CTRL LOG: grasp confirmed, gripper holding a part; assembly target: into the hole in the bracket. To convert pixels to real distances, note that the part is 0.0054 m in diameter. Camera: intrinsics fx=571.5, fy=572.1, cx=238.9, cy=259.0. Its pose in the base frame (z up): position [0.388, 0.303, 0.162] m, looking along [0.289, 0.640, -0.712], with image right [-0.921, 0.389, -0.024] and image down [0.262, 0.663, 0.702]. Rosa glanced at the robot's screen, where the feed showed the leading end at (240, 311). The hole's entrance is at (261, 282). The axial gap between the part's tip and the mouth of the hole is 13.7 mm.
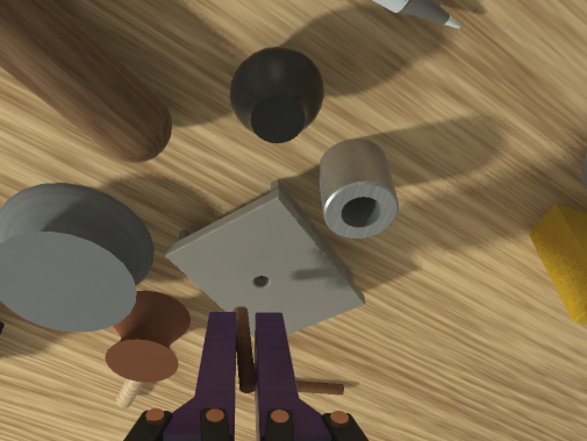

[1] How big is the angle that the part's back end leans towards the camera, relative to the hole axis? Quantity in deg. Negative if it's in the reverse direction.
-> -3
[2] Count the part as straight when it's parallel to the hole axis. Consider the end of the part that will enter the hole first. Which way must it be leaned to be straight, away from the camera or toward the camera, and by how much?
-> Away from the camera, 3°
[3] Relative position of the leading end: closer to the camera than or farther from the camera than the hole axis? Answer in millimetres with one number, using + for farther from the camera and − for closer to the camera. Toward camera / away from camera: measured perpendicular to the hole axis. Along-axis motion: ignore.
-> 1
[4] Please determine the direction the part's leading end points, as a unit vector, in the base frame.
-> [0.07, -0.09, -0.99]
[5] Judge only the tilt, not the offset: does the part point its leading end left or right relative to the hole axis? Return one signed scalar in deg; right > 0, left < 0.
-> -6
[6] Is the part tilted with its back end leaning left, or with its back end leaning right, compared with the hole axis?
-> right
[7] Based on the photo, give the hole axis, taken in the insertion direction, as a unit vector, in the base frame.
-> [0.00, 0.00, -1.00]
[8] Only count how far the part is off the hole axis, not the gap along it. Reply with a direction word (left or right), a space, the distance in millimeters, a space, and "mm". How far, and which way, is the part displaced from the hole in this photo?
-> left 8 mm
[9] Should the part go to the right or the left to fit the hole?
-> It should go to the right.
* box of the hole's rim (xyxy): [254, 276, 269, 287]
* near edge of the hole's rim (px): (261, 276)
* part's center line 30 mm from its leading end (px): (247, 385)
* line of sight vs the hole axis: 47°
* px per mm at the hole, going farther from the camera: 1.8
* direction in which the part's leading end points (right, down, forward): [-0.08, -0.74, 0.67]
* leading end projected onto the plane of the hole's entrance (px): (241, 282)
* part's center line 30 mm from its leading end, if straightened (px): (238, 382)
